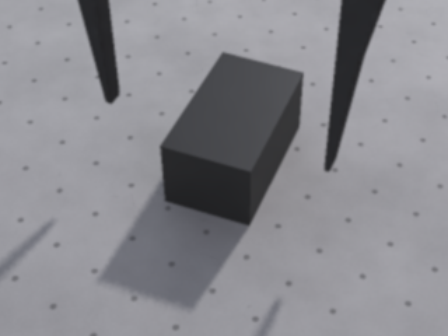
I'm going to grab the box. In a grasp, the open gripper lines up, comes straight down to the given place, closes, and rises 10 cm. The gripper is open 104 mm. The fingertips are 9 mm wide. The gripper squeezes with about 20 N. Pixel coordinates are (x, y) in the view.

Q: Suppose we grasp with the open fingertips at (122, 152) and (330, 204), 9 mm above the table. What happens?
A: It's held firmly, and lifts cleanly.
